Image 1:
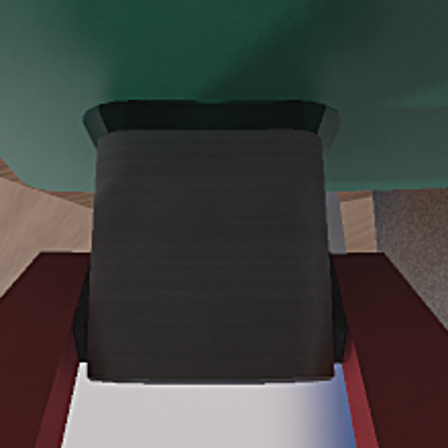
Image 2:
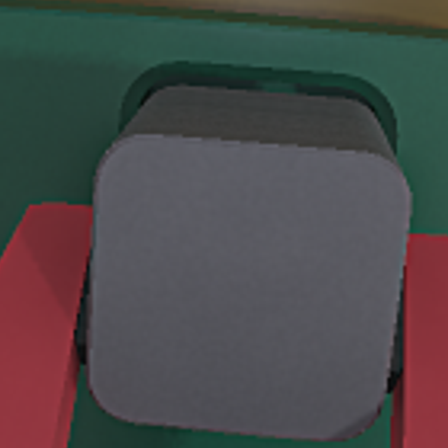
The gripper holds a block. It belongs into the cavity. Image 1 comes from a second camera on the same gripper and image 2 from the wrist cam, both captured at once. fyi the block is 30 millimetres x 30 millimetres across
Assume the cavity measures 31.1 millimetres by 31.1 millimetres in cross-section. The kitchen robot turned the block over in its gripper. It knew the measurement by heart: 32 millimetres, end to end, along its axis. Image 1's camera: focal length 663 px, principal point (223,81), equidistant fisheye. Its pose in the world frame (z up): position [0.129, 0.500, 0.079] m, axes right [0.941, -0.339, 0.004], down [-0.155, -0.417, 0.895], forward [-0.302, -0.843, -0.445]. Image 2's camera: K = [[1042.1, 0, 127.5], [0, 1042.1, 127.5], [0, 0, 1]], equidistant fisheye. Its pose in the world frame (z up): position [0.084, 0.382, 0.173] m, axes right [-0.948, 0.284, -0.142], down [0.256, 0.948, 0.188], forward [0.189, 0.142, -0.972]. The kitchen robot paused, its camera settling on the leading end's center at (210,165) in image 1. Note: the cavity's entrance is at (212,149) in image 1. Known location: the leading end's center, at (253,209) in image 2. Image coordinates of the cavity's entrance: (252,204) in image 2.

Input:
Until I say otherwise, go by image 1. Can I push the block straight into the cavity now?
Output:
Yes. It's lined up and straight, so push it straight in.
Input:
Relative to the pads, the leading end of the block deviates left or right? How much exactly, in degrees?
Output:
Left, 0.5°
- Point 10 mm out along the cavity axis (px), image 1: (212,214)
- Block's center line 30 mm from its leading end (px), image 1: (211,373)
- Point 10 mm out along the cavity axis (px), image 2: (249,226)
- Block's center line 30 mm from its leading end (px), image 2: (243,291)
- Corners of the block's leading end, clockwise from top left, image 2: (145,85), (381,104), (355,327), (132,307)
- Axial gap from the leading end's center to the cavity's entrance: 2.5 mm
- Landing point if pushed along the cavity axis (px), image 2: (254,204)
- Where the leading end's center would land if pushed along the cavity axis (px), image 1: (211,149)
